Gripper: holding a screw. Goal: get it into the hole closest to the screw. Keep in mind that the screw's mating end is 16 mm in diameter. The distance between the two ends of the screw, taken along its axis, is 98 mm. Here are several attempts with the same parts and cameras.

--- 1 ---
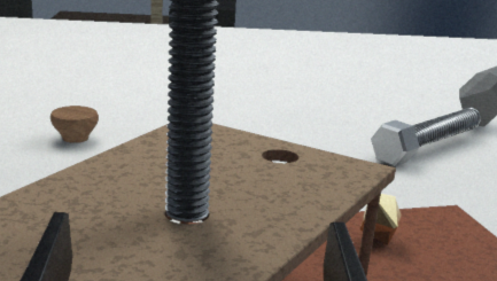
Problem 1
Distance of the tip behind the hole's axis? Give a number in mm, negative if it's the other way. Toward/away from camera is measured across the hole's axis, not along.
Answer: 0.0

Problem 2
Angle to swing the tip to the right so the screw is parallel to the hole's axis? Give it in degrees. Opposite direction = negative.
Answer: 0.0

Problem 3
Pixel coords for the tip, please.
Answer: [186, 213]

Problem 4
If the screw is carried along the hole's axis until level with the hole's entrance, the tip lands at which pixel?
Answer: [186, 213]

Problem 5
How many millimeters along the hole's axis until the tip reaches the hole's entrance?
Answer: 0.2 mm

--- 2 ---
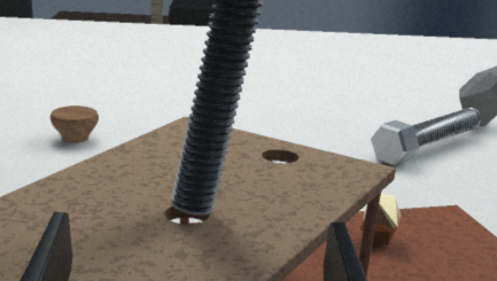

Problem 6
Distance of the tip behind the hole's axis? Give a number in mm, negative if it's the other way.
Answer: -0.3

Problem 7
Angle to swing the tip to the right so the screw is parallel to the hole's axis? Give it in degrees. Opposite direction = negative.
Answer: +9.6

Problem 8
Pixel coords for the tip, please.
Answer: [192, 206]

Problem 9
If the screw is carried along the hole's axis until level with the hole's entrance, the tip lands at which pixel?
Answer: [191, 214]

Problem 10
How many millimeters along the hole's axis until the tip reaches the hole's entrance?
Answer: 3.1 mm

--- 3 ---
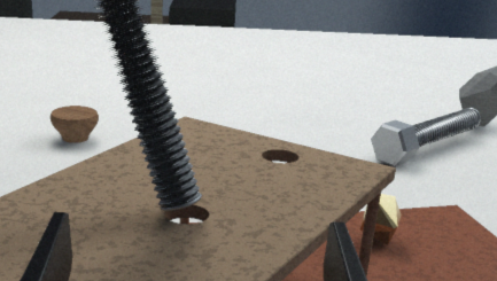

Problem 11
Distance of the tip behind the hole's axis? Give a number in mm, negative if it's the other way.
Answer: -1.4

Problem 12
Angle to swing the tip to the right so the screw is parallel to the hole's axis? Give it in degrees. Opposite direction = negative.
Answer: -18.6

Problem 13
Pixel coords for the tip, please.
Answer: [181, 203]

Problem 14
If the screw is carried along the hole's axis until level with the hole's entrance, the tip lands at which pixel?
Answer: [181, 215]

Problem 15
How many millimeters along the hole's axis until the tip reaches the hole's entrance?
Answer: 4.6 mm

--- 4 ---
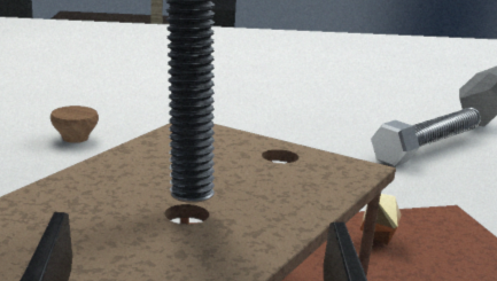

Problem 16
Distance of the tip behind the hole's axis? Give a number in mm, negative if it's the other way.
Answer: +0.6

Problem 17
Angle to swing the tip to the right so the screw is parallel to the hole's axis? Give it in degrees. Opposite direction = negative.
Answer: -2.4

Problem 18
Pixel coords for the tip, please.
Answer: [192, 194]

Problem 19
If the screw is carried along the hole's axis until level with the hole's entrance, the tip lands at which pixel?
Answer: [191, 213]

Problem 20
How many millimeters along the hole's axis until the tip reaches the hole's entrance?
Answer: 7.3 mm
